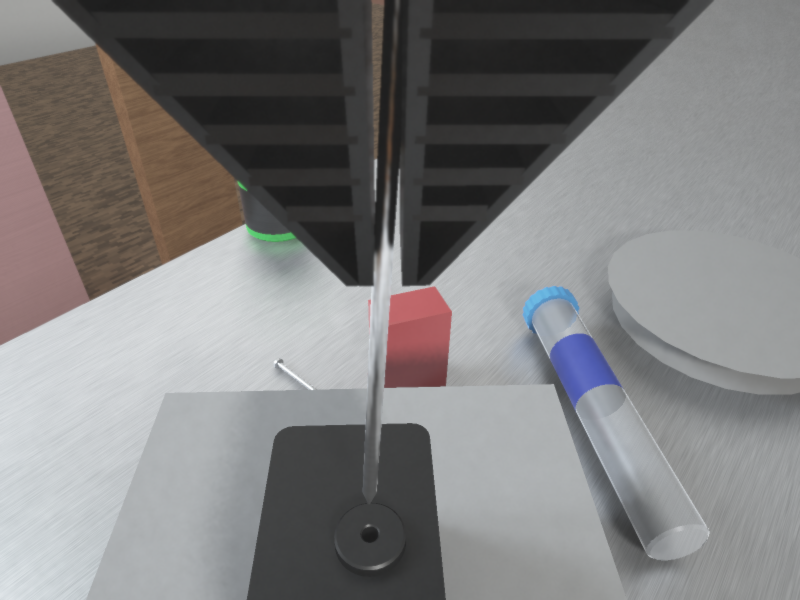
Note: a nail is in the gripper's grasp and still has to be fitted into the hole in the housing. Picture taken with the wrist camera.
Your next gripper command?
Swing the nail's back end 3° to the left, pivoting on its bottom. Shift the nail 1.9 mm nearer to the camera. Then slide it straight in.
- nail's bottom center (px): (368, 503)
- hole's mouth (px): (370, 533)
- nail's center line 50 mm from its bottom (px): (383, 245)
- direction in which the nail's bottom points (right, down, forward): [-0.07, 0.79, 0.61]
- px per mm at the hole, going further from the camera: 5.6
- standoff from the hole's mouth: 5.9 mm
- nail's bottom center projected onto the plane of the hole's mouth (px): (369, 523)
